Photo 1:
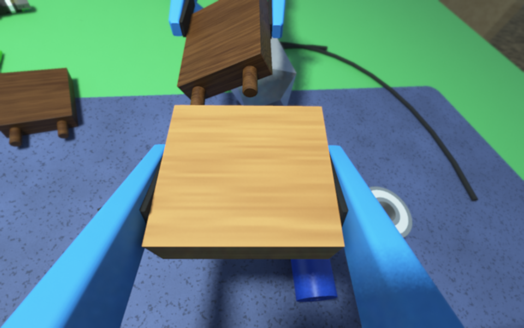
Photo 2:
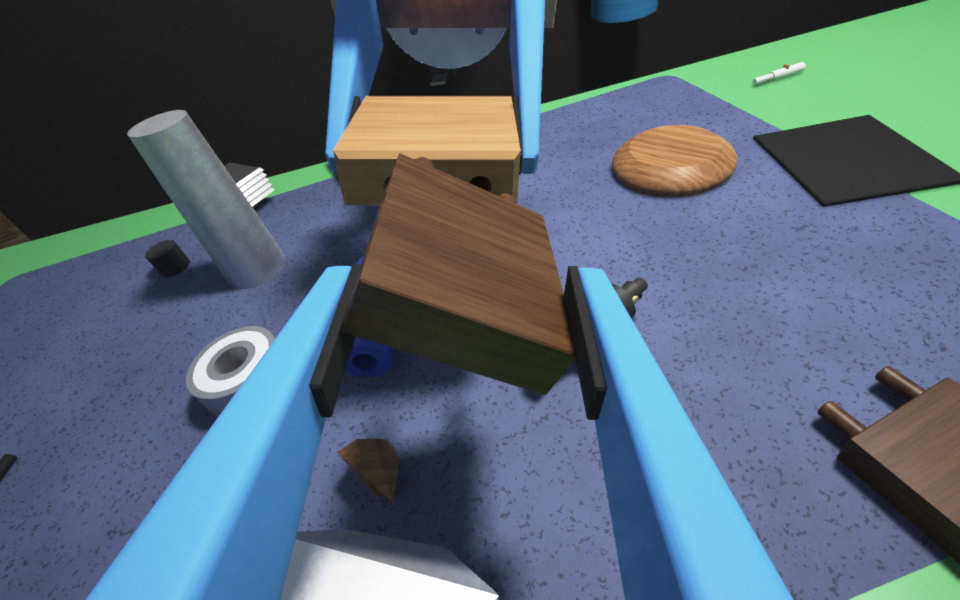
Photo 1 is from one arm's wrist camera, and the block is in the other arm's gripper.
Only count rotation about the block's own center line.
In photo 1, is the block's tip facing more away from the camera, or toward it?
Toward

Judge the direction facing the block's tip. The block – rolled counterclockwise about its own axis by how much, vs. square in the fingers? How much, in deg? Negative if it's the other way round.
25

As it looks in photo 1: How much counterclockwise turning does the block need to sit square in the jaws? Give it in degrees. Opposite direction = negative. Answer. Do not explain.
-25

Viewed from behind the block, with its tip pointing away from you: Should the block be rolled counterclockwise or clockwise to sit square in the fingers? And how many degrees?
Counterclockwise, 25°
